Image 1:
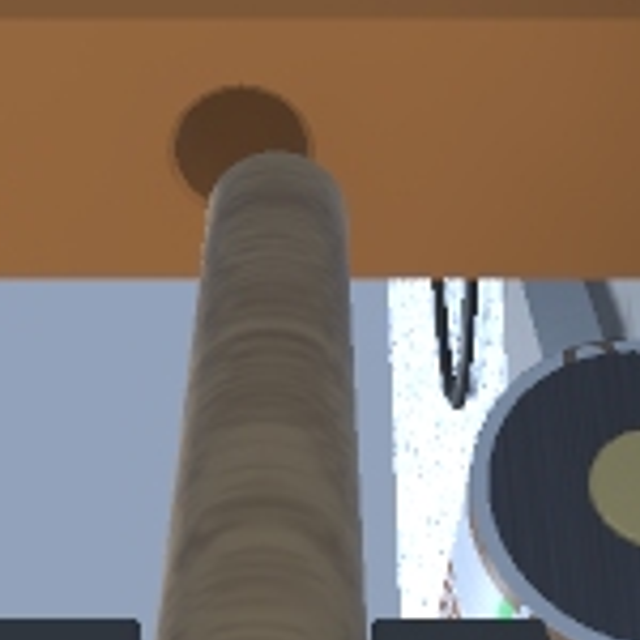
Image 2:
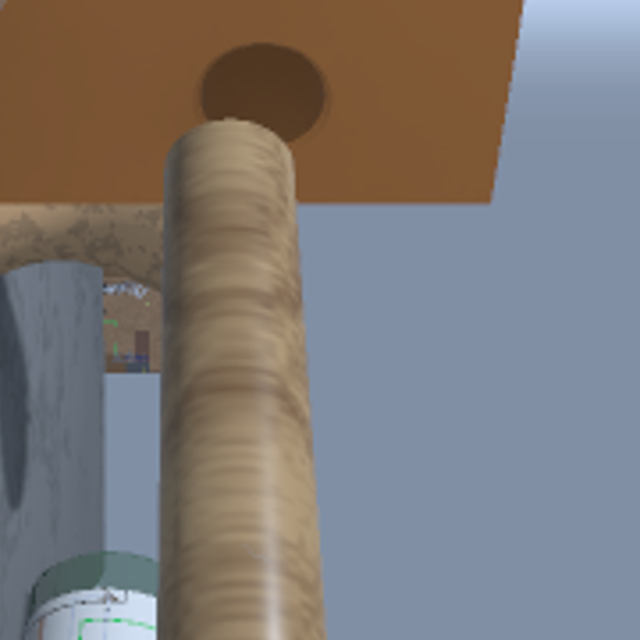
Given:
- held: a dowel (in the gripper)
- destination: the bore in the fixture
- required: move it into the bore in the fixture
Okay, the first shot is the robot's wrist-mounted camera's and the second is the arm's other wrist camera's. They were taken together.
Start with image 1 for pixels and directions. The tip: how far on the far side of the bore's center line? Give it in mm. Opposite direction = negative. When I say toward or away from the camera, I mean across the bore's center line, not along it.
0.7

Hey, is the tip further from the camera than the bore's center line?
yes

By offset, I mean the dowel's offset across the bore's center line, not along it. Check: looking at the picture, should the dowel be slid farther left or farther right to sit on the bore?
Farther left

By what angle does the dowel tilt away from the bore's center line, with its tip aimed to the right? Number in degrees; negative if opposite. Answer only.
1.5

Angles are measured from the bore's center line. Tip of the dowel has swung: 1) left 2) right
2

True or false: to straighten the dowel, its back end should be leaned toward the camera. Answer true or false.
false

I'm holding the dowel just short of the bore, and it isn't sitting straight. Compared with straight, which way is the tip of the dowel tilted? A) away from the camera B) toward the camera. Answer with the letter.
A
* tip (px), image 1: (277, 215)
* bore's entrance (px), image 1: (241, 152)
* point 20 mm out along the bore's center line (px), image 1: (239, 253)
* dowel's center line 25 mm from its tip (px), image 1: (272, 355)
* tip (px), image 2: (229, 171)
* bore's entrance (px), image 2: (262, 102)
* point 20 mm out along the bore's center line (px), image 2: (264, 235)
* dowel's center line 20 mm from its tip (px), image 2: (233, 326)
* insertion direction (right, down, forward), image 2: [0.00, -0.75, 0.66]
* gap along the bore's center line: 11.7 mm
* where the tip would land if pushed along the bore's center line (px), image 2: (230, 96)
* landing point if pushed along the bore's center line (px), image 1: (275, 159)

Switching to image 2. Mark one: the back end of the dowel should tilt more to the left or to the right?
left

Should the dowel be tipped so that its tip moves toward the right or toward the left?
Its tip should move toward the right.

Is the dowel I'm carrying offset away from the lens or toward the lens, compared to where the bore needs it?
It's offset toward the lens.

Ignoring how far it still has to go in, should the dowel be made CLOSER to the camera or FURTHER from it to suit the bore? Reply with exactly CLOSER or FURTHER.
FURTHER
